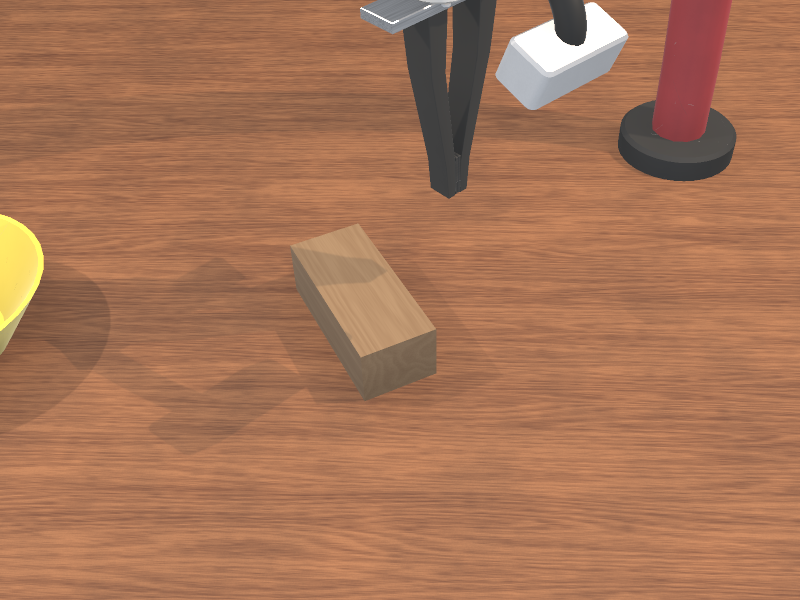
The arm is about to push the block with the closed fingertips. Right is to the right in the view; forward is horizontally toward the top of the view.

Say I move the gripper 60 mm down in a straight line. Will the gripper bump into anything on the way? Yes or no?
No
